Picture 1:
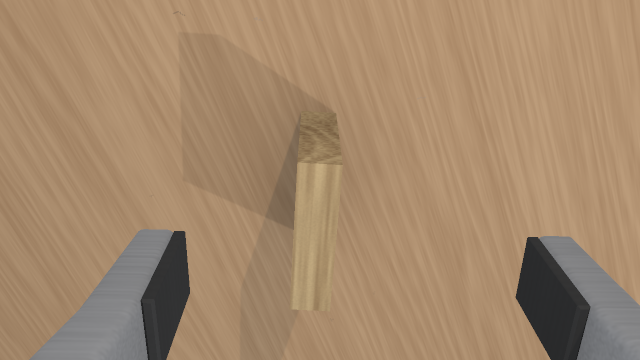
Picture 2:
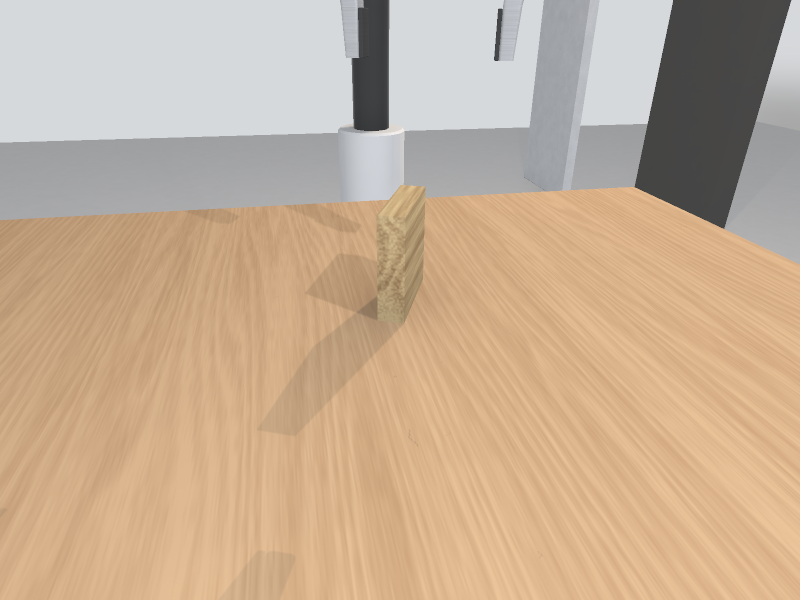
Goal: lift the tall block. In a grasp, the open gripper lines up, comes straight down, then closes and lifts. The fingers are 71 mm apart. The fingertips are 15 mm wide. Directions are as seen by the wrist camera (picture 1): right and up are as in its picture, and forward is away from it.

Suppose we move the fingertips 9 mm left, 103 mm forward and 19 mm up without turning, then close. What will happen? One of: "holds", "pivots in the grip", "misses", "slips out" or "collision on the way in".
holds

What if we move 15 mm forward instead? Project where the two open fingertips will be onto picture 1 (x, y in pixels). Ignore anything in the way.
(205, 252) and (498, 257)

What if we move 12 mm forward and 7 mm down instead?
(200, 284) and (501, 289)
